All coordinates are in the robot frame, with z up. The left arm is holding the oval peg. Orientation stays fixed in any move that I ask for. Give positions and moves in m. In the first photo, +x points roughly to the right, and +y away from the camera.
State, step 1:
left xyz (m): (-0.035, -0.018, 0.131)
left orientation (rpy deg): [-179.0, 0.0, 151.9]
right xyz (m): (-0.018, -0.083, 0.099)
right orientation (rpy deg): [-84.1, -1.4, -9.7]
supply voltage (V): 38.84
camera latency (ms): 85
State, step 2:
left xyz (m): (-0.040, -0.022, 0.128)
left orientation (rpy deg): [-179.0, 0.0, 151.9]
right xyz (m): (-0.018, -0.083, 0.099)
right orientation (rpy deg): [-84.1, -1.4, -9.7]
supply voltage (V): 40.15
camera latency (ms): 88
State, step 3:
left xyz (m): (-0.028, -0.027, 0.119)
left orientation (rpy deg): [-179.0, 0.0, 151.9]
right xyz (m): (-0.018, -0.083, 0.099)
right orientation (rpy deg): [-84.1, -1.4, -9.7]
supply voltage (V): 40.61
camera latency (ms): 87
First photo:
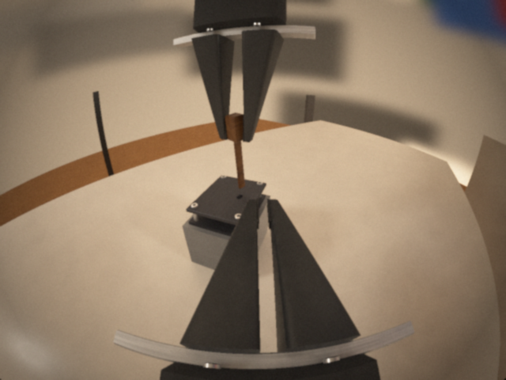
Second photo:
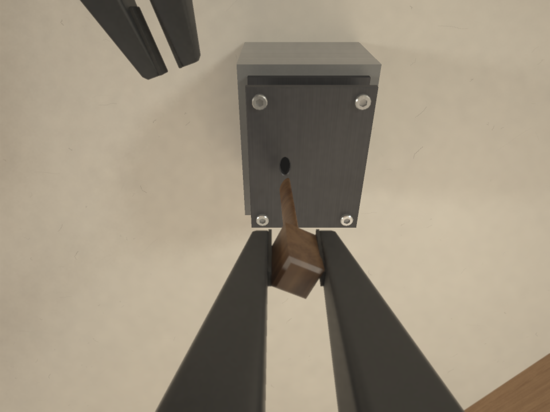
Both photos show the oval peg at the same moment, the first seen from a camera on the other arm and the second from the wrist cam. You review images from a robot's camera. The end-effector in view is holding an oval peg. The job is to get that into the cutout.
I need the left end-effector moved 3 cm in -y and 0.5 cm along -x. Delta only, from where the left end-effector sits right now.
(-0.005, -0.030, 0.000)

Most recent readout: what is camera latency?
87 ms

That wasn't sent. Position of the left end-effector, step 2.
(-0.040, -0.022, 0.128)
